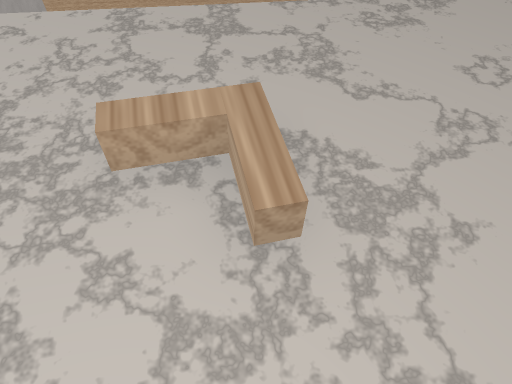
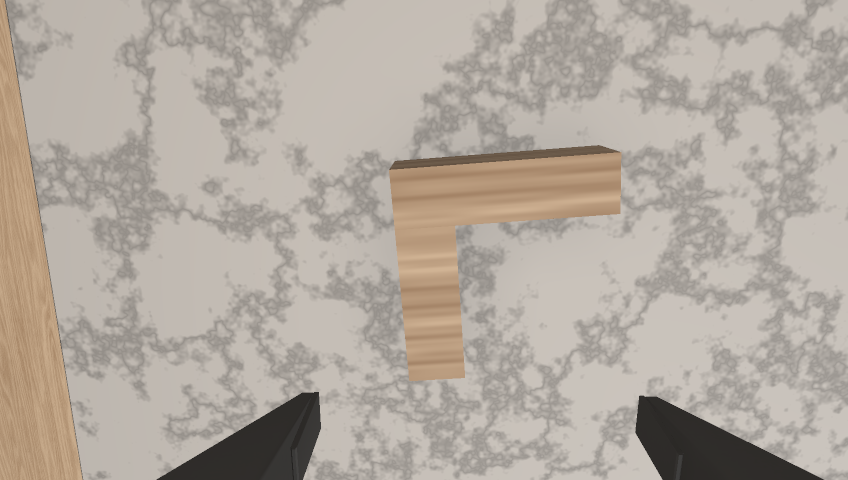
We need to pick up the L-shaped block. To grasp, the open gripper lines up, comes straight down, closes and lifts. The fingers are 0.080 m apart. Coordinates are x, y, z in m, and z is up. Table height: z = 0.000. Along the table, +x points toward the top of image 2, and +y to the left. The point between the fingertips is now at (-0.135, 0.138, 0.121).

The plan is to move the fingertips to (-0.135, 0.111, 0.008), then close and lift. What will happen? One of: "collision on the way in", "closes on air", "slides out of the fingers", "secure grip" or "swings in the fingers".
collision on the way in

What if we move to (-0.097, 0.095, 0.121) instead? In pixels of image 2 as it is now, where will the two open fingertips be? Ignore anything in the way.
(495, 272) and (841, 274)
